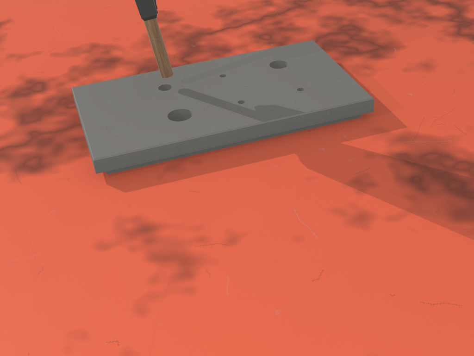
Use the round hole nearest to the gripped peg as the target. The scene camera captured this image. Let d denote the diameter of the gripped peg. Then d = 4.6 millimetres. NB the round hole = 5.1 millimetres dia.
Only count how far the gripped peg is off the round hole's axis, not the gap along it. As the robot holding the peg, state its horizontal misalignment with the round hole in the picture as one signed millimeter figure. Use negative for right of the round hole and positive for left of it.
-1 mm

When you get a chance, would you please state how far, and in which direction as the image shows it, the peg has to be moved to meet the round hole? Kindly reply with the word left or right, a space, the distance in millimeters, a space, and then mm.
left 1 mm

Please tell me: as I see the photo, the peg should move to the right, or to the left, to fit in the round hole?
To the left

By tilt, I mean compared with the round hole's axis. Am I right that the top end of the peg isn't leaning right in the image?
Yes

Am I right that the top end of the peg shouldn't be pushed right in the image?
No

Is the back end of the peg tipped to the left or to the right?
left

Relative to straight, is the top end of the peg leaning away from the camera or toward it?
It leans 5 degrees away from the camera.

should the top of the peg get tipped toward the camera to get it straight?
yes

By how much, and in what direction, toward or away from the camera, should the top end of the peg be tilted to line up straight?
5° toward the camera
